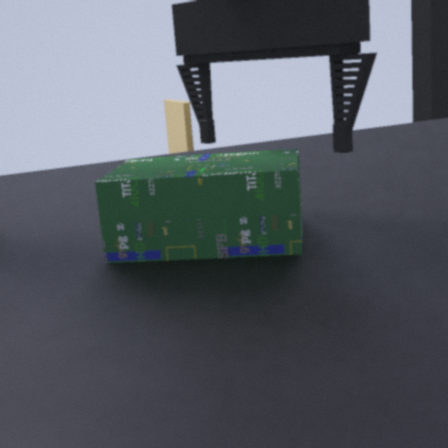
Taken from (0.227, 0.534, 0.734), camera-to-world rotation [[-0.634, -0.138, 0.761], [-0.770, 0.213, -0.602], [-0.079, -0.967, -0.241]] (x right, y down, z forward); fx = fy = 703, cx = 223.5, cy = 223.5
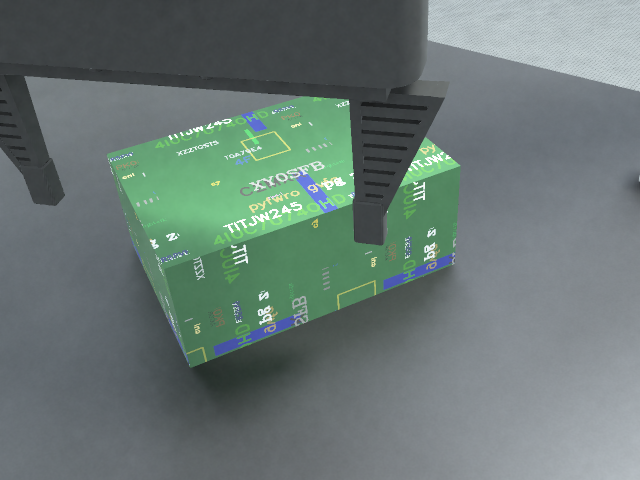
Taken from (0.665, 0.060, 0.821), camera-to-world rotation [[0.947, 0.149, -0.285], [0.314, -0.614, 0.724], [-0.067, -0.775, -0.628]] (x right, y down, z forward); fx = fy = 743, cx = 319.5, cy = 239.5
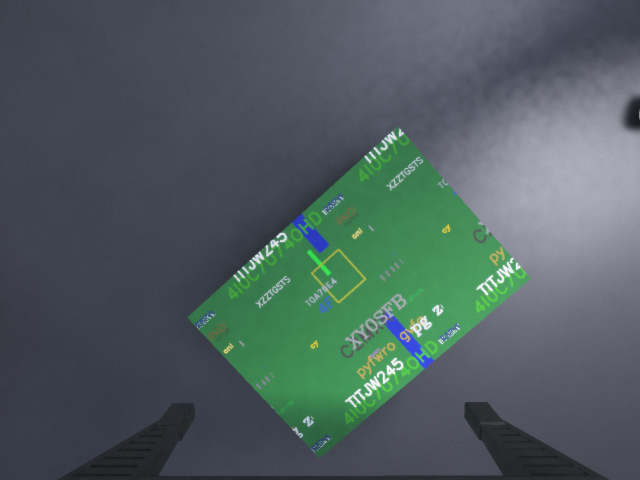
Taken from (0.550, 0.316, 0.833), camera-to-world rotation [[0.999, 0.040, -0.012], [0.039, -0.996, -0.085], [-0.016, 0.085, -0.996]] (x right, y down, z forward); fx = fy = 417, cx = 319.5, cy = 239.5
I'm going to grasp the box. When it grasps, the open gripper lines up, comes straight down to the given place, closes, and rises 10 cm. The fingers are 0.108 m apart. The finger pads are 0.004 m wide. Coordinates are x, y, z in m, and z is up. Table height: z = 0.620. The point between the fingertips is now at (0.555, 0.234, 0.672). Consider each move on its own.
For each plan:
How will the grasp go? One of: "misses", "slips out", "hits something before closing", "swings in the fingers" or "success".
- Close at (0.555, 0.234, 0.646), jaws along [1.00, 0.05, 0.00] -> slips out
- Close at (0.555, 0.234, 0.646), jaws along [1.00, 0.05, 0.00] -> slips out
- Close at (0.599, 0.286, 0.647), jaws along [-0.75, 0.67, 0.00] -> hits something before closing
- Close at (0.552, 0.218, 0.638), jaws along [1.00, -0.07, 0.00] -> slips out
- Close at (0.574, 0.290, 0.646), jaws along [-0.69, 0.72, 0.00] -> success
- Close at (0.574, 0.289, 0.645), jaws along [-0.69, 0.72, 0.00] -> success
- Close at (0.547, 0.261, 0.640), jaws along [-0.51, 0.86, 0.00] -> success
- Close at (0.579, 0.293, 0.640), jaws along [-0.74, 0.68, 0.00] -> success
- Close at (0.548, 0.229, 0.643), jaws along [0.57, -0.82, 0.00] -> hits something before closing
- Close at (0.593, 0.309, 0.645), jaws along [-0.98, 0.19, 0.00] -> slips out
